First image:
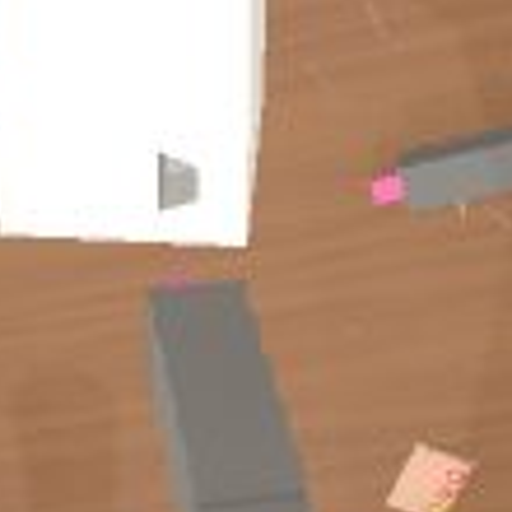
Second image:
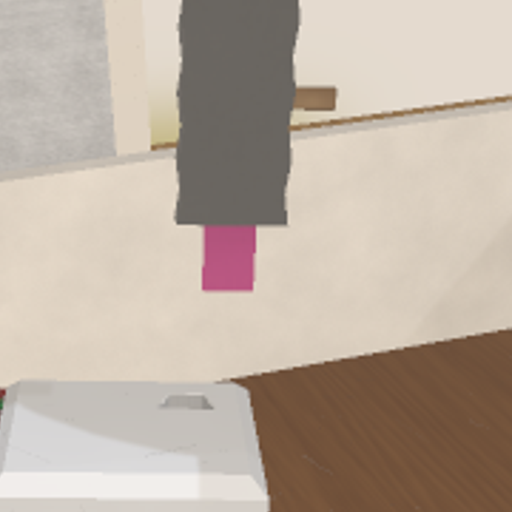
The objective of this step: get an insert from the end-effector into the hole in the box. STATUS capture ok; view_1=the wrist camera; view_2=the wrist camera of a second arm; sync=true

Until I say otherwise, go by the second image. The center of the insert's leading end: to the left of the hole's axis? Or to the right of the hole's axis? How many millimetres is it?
Right, 3.7 mm
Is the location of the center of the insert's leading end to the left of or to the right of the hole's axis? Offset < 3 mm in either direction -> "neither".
Right
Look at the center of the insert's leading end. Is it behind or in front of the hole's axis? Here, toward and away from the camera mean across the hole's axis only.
Behind
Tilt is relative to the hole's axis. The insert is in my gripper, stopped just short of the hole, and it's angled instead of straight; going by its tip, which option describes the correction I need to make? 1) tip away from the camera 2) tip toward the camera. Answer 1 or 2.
1
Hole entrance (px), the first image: (177, 183)
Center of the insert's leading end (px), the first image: (184, 294)
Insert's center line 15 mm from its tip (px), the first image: (210, 392)
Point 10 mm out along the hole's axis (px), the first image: (167, 241)
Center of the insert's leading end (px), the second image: (226, 289)
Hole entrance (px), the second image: (186, 400)
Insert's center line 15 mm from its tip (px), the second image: (232, 141)
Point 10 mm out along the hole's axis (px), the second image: (190, 318)
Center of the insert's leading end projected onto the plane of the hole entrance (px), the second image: (219, 394)
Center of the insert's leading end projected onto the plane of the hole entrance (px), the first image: (195, 220)
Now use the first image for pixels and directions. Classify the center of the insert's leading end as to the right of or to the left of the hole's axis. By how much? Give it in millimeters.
Right, 2.2 mm
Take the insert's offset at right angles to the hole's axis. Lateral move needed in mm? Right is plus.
-2.2 mm
